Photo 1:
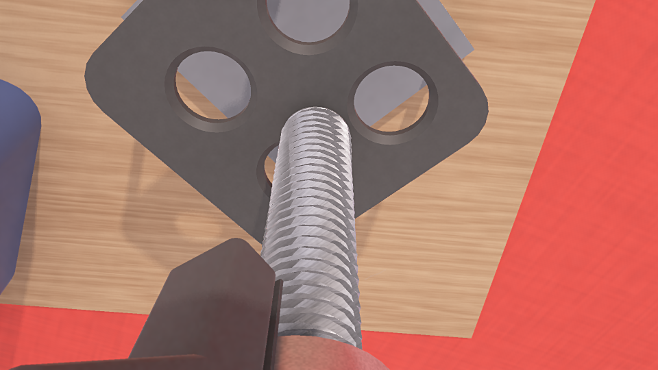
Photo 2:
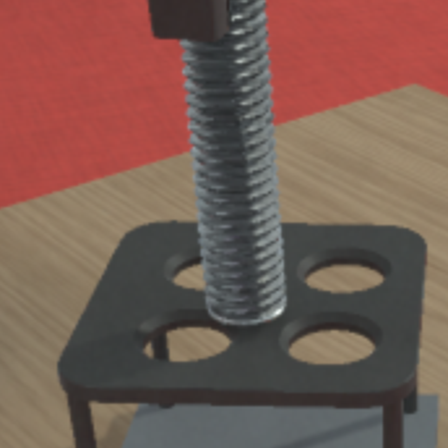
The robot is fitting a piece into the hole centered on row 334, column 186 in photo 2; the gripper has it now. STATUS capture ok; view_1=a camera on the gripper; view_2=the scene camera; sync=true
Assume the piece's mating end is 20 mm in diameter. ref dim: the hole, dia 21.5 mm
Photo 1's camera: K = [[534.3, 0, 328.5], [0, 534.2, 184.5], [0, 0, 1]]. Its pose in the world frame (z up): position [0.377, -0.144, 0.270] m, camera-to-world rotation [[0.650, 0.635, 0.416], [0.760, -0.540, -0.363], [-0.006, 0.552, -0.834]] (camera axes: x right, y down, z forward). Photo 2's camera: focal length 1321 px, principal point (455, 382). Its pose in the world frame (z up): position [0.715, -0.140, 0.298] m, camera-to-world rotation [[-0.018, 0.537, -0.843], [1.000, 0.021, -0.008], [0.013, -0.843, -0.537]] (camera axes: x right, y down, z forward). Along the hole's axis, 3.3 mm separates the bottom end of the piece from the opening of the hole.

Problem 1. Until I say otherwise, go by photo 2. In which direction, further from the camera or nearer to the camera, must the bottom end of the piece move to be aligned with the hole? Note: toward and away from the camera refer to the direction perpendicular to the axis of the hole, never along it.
nearer
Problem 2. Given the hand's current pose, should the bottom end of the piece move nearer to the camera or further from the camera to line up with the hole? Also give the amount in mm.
4 mm nearer
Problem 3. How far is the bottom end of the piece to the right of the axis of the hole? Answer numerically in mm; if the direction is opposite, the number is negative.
15
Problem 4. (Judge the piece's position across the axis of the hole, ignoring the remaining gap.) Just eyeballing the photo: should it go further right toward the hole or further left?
It should go further left.
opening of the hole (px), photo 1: (298, 174)
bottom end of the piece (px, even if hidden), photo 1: (316, 136)
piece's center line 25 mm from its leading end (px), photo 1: (313, 185)
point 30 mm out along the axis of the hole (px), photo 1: (292, 237)
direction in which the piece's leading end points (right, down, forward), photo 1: [0.01, -0.55, 0.83]
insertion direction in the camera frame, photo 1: [0.01, -0.55, 0.83]
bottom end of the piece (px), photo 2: (246, 308)
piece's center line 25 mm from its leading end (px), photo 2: (239, 216)
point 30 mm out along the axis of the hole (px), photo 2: (173, 222)
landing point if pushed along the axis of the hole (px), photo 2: (247, 319)
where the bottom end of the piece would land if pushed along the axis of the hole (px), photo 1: (316, 131)
